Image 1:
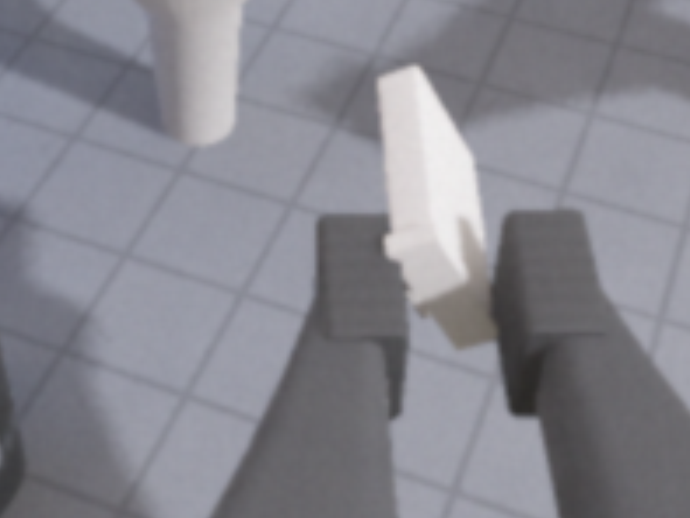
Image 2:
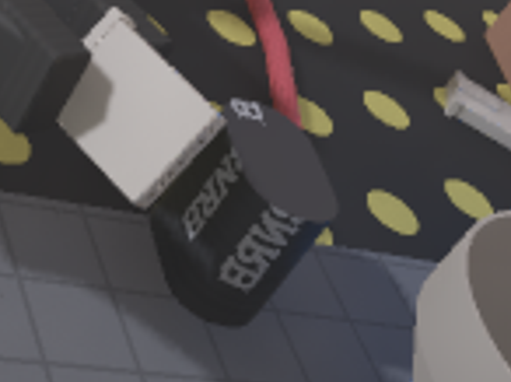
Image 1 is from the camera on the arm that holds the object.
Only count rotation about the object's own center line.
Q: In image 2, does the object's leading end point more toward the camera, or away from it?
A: Toward
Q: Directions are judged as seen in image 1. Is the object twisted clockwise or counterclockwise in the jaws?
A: Counterclockwise
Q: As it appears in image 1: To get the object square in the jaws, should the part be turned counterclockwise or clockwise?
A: Clockwise
